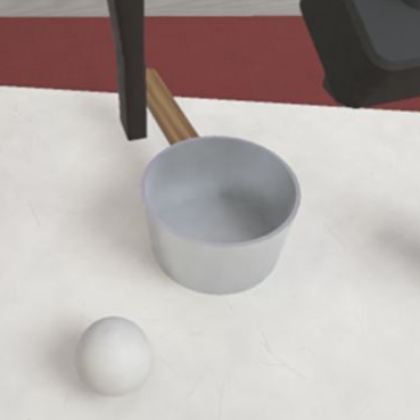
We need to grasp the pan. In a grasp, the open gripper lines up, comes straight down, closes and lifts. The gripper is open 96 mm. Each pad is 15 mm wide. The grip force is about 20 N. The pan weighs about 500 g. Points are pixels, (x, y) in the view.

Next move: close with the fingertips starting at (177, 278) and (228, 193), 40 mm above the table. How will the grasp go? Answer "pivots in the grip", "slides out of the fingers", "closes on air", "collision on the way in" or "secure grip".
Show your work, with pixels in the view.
Way in: clear.
The fingers overlap it by 26 mm from their tips.
Width at the pads: 6 mm
Once gripped, the pads press on it head-on.
Weight: about 500 g
Center of mass: (213, 213), 64 mm horizontally from the middle of where it's gripped
The pads can hold that.
Answer: secure grip
